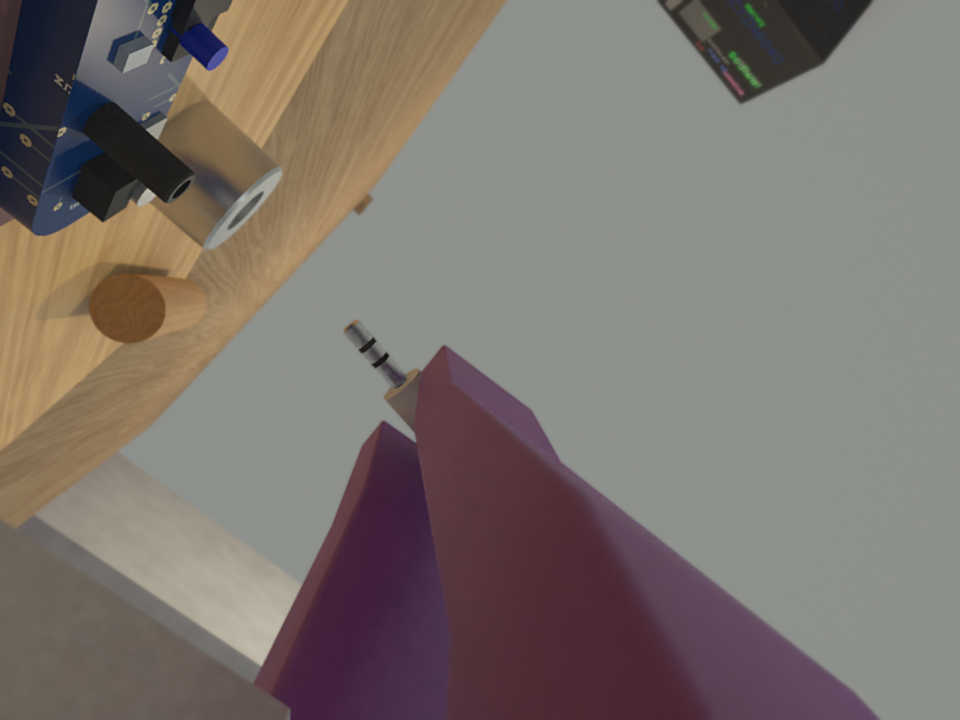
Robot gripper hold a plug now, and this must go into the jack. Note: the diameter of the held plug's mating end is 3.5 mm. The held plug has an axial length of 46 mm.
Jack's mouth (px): (181, 189)
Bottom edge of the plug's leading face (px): (343, 329)
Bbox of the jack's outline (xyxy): [172, 179, 190, 198]
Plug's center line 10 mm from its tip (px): (386, 367)
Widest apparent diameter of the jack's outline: 26 px
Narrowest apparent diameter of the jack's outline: 6 px
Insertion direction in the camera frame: [-0.71, -0.65, -0.26]
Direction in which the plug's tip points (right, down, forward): [-0.61, -0.74, -0.28]
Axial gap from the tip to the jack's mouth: 34 mm
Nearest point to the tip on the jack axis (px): (343, 330)
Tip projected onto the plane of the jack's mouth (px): (187, 183)
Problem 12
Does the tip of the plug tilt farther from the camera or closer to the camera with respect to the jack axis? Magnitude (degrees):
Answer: 2.0 deg closer
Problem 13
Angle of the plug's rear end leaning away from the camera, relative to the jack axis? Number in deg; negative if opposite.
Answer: +2.0
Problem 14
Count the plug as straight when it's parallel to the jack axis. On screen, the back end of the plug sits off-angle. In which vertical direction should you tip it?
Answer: Up
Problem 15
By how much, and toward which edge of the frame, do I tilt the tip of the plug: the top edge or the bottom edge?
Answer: 7.4° toward the bottom edge
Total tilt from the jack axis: 7.7 deg
